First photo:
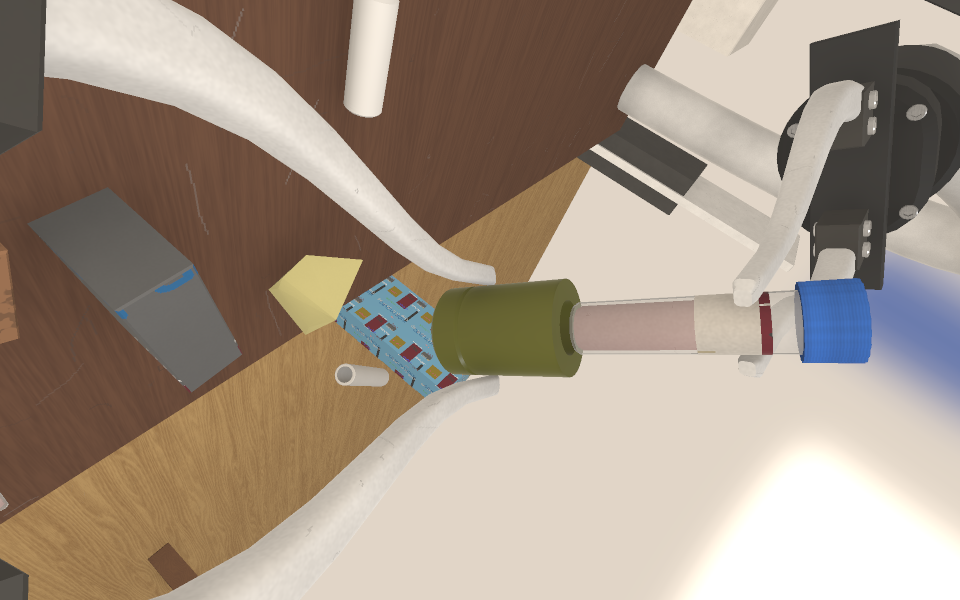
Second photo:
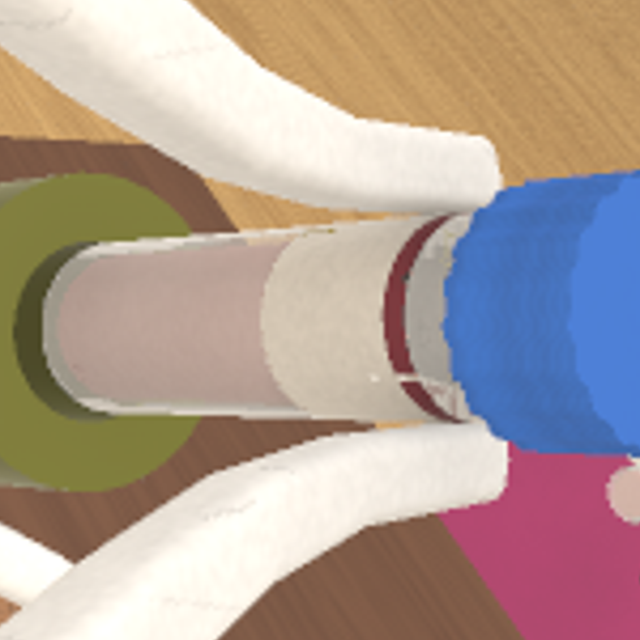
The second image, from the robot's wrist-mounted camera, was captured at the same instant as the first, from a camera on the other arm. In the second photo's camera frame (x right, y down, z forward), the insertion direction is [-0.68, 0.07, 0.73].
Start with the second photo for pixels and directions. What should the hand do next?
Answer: It's lined up and straight, so guide it straight in.

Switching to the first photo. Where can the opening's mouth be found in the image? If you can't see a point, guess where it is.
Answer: [569, 327]

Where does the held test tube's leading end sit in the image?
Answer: [576, 328]

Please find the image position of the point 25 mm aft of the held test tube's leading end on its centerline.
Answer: [682, 325]

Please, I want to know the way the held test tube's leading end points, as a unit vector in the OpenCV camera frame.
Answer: [-0.87, 0.06, 0.49]

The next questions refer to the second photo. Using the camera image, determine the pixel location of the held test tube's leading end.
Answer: [108, 327]

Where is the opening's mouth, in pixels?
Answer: [93, 331]

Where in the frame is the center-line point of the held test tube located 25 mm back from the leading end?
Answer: [309, 322]

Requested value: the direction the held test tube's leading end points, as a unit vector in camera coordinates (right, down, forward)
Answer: [-0.68, 0.07, 0.73]

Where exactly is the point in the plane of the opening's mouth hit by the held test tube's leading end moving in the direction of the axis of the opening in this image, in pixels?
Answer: [94, 327]

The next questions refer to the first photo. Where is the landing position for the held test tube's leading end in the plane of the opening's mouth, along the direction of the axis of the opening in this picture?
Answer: [569, 328]
